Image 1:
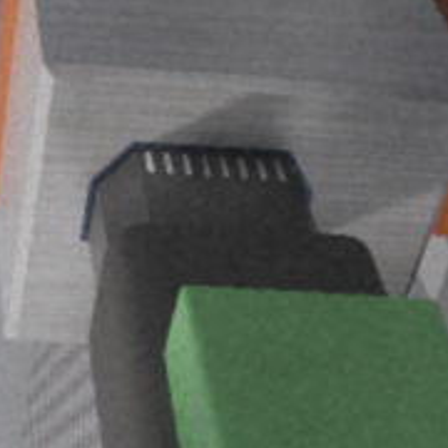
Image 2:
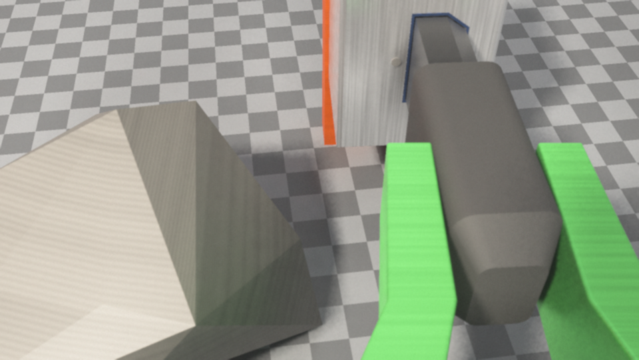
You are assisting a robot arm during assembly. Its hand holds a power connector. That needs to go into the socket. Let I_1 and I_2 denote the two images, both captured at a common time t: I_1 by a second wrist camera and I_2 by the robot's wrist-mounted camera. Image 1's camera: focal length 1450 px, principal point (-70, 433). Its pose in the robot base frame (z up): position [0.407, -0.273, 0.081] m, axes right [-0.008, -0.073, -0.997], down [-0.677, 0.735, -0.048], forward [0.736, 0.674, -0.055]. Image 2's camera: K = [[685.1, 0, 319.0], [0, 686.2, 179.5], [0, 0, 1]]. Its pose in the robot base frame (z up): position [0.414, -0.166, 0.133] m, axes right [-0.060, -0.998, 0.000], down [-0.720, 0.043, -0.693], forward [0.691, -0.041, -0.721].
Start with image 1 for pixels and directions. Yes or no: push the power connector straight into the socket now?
Yes. It's lined up and straight, so slide it straight in.
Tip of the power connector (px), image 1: (200, 199)
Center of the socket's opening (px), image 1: (199, 197)
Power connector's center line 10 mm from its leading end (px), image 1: (215, 259)
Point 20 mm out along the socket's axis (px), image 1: (232, 324)
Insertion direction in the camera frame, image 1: [-0.01, -0.68, 0.74]
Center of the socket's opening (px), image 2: (435, 59)
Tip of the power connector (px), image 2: (435, 60)
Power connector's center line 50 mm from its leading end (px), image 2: (492, 253)
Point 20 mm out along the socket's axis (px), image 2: (454, 124)
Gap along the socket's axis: 0.2 mm
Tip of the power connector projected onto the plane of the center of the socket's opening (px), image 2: (435, 59)
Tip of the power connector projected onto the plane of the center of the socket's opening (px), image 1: (199, 198)
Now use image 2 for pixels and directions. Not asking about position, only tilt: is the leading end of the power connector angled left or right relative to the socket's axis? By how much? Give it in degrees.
0 deg
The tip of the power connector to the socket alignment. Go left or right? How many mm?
0.0 mm
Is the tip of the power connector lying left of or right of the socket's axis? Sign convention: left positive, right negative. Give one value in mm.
0.0
